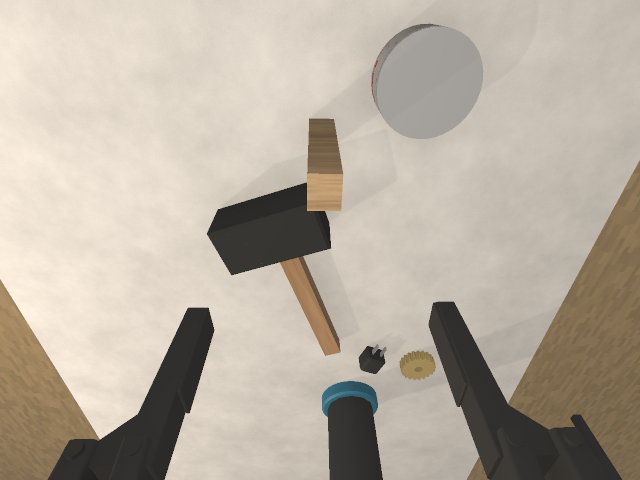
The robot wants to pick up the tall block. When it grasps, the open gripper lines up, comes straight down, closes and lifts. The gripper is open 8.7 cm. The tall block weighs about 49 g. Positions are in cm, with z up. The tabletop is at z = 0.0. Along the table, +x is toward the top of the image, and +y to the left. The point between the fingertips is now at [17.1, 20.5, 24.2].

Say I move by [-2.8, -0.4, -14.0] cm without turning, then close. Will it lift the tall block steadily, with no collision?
No

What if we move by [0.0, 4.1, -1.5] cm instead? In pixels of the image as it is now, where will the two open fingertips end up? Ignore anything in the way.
[125, 294] and [326, 289]

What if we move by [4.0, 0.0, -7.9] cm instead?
[234, 151] and [402, 147]
